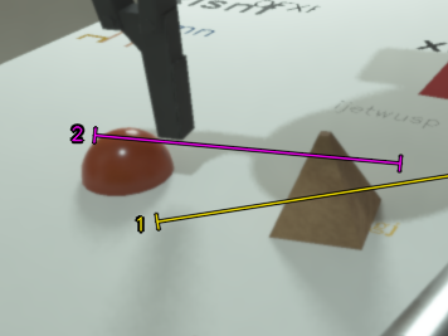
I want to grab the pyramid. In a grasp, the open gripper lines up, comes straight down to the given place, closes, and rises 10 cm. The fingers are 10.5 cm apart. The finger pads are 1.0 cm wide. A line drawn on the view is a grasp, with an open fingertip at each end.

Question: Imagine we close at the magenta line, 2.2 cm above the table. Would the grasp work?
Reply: Yes
